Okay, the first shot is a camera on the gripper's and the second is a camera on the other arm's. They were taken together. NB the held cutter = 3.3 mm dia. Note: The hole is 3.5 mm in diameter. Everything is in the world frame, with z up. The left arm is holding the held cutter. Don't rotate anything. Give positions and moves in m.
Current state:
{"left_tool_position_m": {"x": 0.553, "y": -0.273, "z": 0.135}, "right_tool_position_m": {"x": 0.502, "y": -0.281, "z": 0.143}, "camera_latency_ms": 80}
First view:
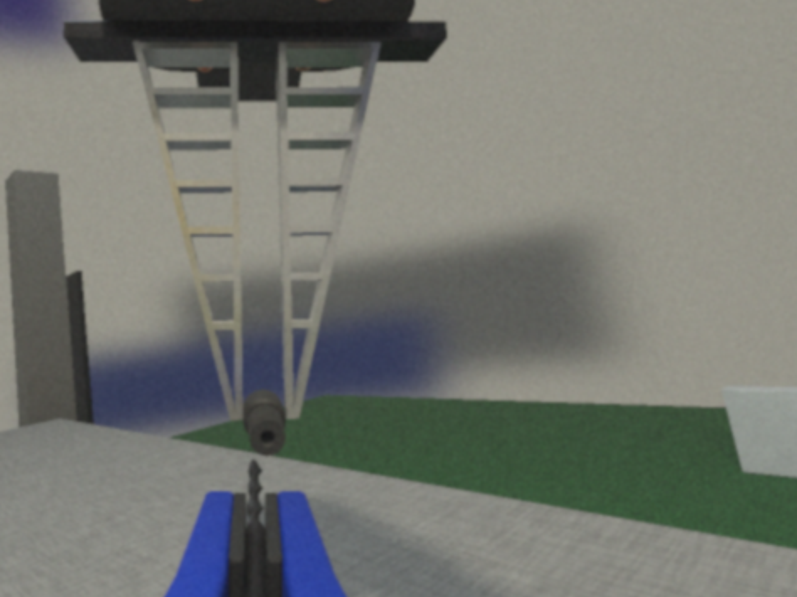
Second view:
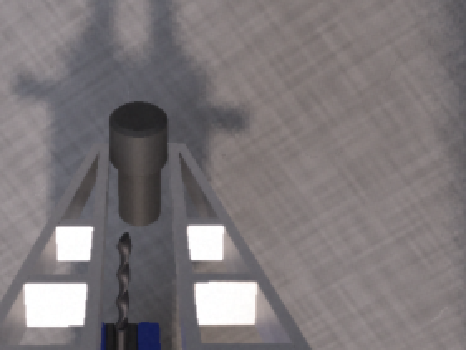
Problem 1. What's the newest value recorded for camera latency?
80 ms

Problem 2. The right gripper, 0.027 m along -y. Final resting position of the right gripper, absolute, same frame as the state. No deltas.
{"x": 0.502, "y": -0.308, "z": 0.143}
